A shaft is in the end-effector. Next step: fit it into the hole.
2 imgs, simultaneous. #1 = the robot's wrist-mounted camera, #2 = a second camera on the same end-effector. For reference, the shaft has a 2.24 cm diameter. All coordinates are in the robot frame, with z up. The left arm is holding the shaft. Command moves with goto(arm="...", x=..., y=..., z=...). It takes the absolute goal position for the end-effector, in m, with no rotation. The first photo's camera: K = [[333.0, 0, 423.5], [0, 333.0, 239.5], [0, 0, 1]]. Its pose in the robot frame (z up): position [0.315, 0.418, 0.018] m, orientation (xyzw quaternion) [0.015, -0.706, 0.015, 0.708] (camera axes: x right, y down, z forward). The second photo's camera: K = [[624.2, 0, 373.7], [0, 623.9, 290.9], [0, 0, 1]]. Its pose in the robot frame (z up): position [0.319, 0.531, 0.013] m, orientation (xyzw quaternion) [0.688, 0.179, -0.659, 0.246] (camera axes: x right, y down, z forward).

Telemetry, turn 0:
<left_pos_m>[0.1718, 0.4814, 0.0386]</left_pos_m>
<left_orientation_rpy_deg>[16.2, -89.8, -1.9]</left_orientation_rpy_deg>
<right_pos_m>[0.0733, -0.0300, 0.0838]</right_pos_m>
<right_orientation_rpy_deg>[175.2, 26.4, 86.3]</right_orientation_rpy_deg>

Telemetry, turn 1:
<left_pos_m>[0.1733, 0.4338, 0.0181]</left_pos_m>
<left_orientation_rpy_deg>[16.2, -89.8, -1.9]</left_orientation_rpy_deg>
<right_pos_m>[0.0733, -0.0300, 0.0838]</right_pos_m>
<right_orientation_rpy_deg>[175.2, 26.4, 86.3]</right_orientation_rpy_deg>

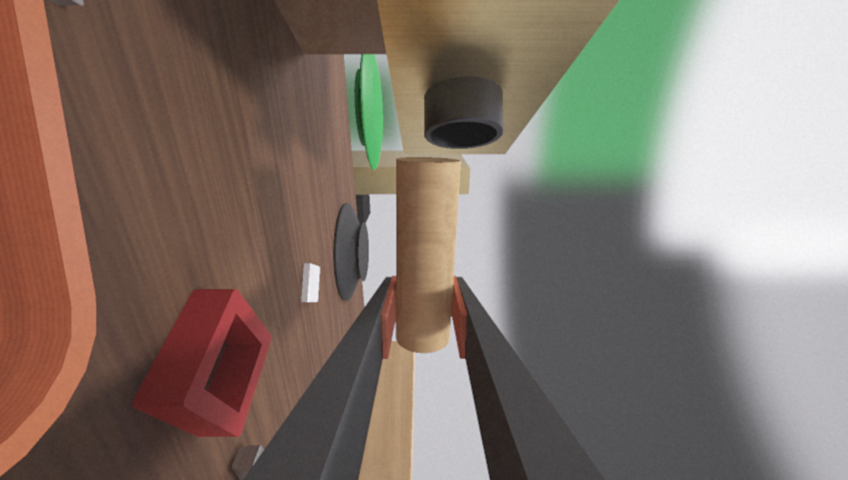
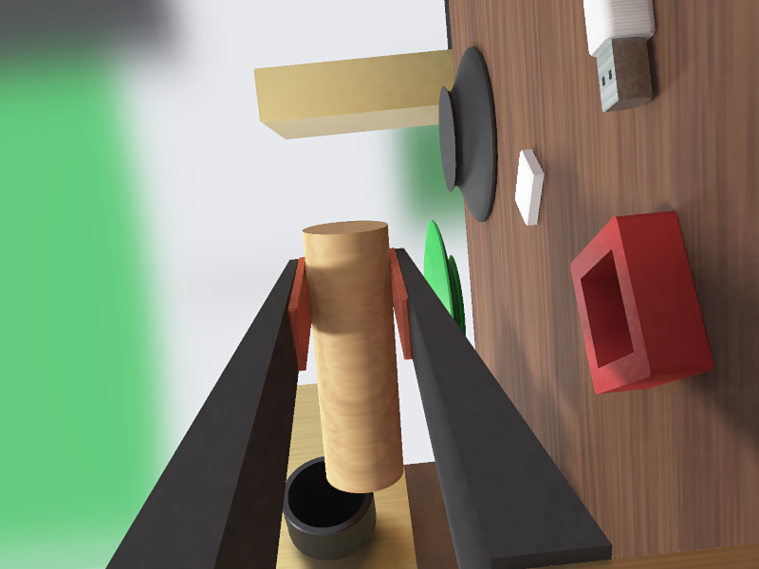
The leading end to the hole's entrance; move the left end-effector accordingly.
goto(arm="left", x=0.1726, y=0.4252, z=0.0303)
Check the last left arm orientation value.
[16.2, -89.8, -1.9]
